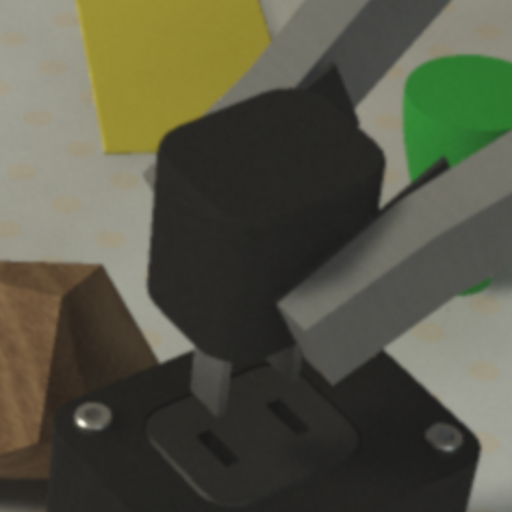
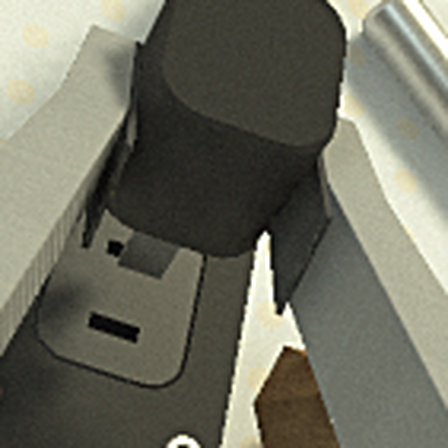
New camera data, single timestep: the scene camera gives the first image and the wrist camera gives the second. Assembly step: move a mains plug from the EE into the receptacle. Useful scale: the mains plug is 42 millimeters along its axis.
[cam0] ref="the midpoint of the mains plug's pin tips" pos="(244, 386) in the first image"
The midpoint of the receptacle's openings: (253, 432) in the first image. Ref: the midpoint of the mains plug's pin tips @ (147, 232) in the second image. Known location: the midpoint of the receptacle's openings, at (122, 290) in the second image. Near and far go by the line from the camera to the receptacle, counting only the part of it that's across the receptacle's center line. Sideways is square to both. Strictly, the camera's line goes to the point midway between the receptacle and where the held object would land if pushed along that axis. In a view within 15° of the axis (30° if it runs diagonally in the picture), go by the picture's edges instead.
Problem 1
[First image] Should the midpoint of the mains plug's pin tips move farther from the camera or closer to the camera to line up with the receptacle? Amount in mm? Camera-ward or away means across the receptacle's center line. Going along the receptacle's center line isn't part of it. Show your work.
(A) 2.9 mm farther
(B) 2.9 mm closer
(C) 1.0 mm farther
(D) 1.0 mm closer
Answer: The first image: leading end at (244, 386), receptacle at (253, 432)
The second image: leading end at (147, 232), receptacle at (122, 290)
Let g be the gap along the axis, d the offset away from the first image's camera, and s the offset to the right in the first image
s ≈ -2.2 mm
In the first image it looks 6.1 mm out along the axis: 0.73 g + 0.69 d = 6.1
In the second image it looks -1.6 mm across the axis (right is positive): 0.9 d - 0.44 s = -1.6
Solving: g = 11.1 mm, d = -2.9 mm
Answer: A
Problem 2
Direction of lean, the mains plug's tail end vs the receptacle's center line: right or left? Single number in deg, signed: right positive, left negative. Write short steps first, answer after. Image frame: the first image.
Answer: Leading end at (244, 386)
30 mm back along its center line: (263, 224)
If it were straight, that would be at (270, 219)
The difference has a component of 5.7 px left
At about 7.59 px/mm, that's 5.7 / 7.59 = 0.8 mm
Its tail end leans asin(0.8 / 30) = 2° that way, so its leading end points right
Answer: -2
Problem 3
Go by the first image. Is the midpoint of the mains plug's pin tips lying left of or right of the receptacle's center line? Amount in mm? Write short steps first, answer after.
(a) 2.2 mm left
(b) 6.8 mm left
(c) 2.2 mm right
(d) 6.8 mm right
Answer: Leading end at (244, 386), receptacle at (253, 432)
Gap along the axis ≈ 11.1 mm
Pushed straight in, it lands at (235, 443)
Its miss has a component of 15.6 px left
Scale that way ≈ 6.98 px/mm
Offset = 15.6 / 6.98 = 2.2 mm
Answer: a
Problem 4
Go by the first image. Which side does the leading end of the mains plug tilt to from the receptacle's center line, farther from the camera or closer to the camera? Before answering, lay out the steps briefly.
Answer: If it were straight, the mains plug would be seen about 48° from end-on
It's seen about 46° from end-on
Its tail end leans 48 - 46 = 2° closer to the camera, so its leading end points farther from the camera
Answer: Farther
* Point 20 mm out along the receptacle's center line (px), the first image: (270, 328)
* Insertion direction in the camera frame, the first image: [-0.09, 0.75, 0.66]
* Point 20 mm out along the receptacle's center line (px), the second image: (166, 224)
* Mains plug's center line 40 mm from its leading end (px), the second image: (250, 58)
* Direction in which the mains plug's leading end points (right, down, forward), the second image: [-0.32, 0.62, 0.72]
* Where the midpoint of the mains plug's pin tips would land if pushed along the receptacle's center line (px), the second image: (124, 268)
